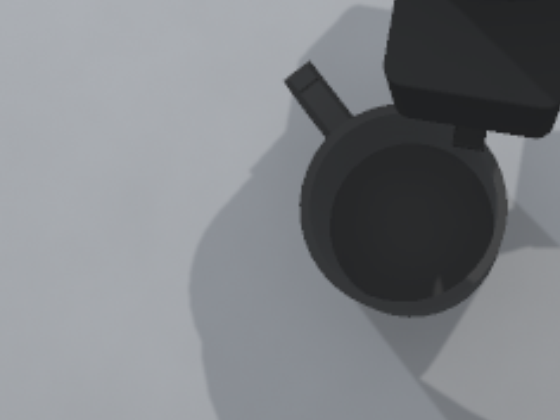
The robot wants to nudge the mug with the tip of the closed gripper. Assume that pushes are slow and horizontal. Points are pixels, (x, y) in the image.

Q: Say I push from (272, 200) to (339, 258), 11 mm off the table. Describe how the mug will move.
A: It slides, and turns counterclockwise by about 20° (seen from above).
